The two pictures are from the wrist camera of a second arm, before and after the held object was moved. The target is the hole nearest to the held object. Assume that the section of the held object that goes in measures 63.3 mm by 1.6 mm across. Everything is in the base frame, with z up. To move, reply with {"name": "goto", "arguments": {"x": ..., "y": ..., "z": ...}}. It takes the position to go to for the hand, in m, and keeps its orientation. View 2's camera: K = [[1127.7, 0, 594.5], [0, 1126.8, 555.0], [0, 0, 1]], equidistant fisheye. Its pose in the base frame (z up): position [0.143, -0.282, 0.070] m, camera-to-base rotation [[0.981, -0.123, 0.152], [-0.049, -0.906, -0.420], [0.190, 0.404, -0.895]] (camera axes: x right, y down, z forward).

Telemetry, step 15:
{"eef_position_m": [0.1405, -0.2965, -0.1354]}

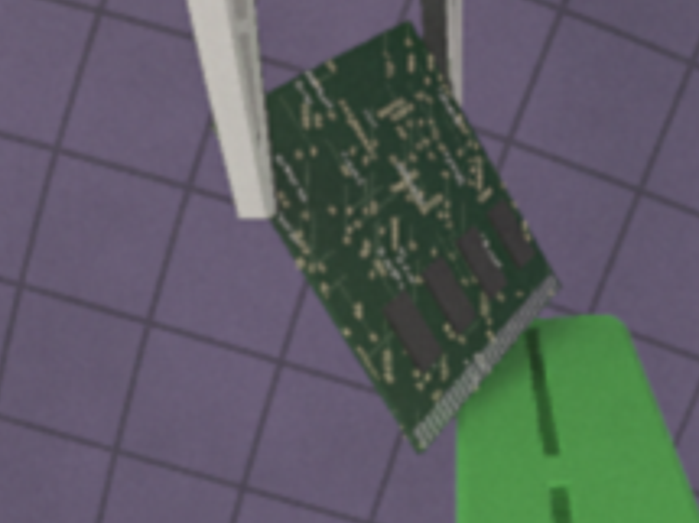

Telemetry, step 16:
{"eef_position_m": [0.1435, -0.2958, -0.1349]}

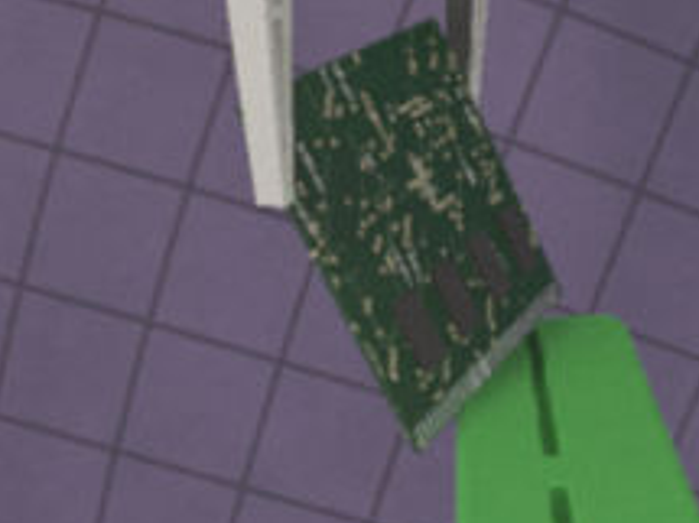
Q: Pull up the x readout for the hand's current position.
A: 0.1435
